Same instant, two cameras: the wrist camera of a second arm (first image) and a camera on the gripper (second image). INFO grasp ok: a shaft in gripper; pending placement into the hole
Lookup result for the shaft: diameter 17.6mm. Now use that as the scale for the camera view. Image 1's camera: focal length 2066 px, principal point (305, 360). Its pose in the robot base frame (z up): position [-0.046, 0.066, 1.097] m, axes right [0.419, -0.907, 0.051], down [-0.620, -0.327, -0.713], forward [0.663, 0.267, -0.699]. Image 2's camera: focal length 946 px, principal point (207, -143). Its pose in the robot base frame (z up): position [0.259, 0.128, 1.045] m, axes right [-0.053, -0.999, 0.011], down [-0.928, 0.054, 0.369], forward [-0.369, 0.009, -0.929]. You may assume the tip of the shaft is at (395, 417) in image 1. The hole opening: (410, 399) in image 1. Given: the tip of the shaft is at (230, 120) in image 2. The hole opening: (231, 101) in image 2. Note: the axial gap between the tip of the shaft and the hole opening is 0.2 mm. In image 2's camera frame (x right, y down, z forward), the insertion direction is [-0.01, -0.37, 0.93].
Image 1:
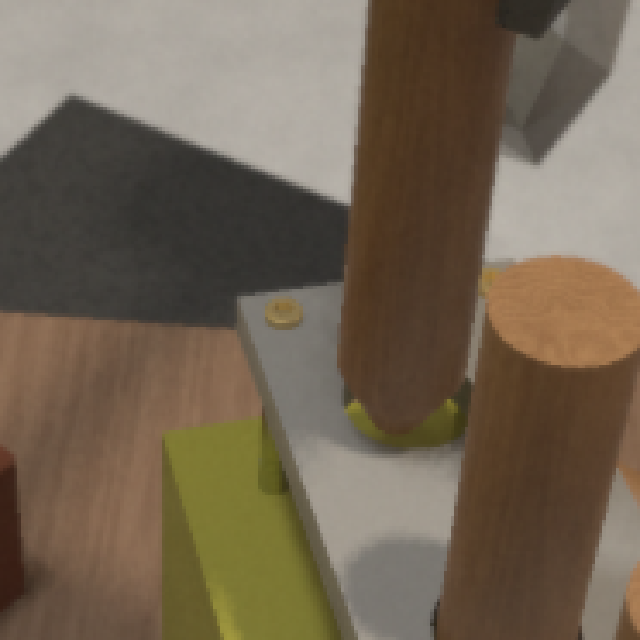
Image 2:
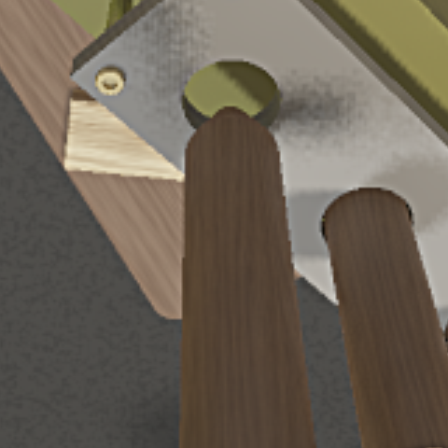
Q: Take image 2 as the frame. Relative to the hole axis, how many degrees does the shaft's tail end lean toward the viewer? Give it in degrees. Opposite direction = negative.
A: 0.0

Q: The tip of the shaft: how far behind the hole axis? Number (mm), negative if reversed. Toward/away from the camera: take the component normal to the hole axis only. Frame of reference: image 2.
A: +4.3

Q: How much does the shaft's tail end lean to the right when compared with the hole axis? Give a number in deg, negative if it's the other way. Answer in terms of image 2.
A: 0.0

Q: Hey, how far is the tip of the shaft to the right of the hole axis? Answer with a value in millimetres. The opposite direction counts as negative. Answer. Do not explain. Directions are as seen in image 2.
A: -0.5

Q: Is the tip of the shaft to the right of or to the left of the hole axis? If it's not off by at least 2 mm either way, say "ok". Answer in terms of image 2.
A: ok
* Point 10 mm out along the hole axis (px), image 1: (416, 347)
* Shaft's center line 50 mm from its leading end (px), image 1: (429, 130)
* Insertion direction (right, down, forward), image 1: [-0.05, 0.71, 0.70]
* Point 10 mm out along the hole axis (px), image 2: (233, 135)
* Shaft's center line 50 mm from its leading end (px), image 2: (241, 336)
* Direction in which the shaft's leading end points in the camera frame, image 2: [-0.01, -0.37, 0.93]
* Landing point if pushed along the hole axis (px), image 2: (230, 120)
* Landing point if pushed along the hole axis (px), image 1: (395, 417)
